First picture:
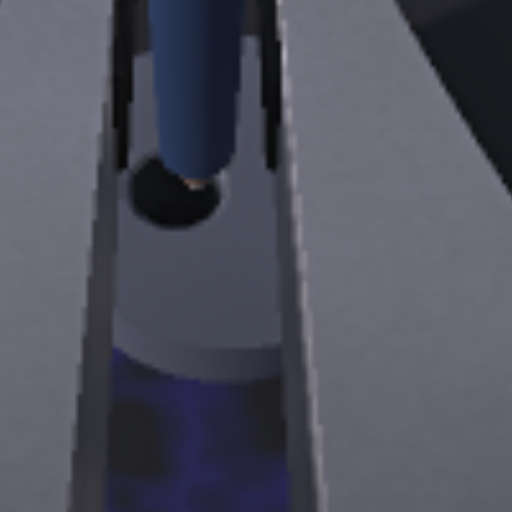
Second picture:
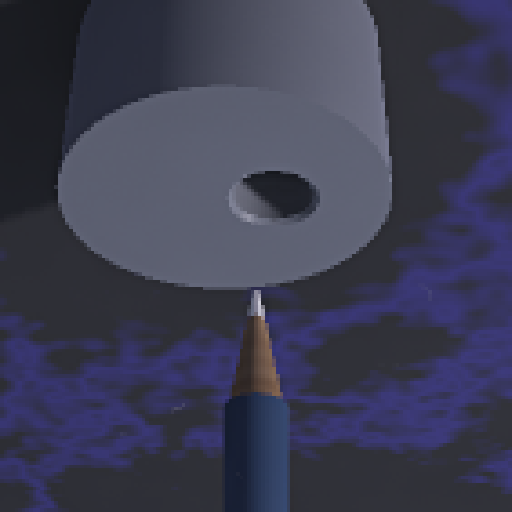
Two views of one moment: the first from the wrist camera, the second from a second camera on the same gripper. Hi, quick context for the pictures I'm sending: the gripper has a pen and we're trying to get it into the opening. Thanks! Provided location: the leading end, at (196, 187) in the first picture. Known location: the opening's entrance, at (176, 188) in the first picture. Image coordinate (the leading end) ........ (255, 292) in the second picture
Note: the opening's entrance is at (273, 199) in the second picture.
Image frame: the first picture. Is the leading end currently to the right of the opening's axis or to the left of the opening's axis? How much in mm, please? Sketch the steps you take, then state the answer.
Leading end at (196, 187), opening at (176, 188)
Gap along the axis ≈ 21.9 mm
Pushed straight in, it lands at (196, 227)
Its miss has a component of 19.3 px right
Scale that way ≈ 7.51 px/mm
Offset = 19.3 / 7.51 = 2.6 mm
Answer: 2.6 mm right

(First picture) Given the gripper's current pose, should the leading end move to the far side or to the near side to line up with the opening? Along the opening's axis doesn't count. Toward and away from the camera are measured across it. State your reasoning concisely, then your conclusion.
The first picture: leading end at (196, 187), opening at (176, 188)
The second picture: leading end at (255, 292), opening at (273, 199)
Let g be the gap along the axis, d the offset away from the first picture's camera, and s the offset to the right in the first picture
s ≈ 2.6 mm
In the first picture it looks 0.0 mm out along the axis: 0.28 g + 0.96 d - 0.02 s = 0.0
In the second picture it looks 13.1 mm out along the axis: 0.78 g + 0.62 d = 13.1
Solving: g = 21.8 mm, d = -6.3 mm
Answer: Far side

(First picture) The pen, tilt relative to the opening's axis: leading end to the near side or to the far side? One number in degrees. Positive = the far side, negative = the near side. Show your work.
If it were straight, the pen would be seen about 16° from end-on
It's seen about 16° from end-on
Its back end leans 16 - 16 = 0°
Answer: 0
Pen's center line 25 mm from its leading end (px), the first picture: (196, 131)
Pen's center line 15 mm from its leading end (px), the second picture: (255, 385)
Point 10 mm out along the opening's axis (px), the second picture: (274, 250)
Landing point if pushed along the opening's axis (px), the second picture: (255, 173)
